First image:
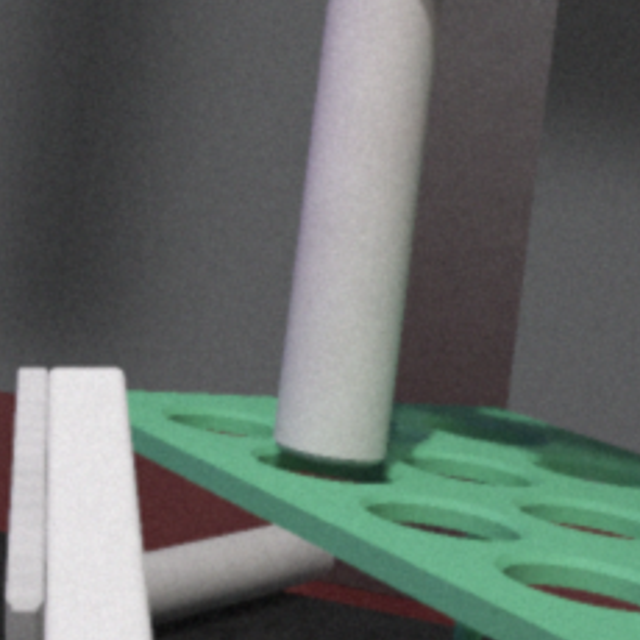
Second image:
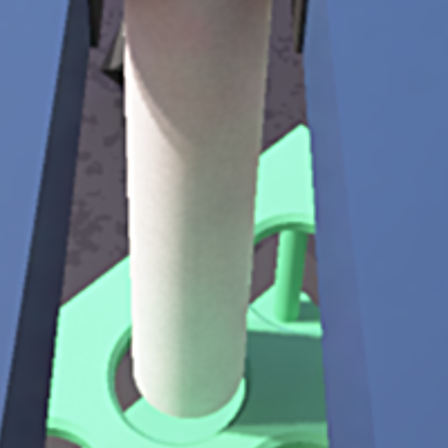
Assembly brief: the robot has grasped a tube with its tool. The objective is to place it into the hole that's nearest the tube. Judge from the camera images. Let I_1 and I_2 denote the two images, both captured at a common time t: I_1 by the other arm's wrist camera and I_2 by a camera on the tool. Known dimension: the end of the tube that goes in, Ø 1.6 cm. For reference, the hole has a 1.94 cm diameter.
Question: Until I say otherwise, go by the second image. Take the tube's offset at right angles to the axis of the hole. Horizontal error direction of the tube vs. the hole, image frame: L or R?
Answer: R
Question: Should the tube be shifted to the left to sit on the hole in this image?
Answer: Yes
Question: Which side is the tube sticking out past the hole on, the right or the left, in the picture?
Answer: right
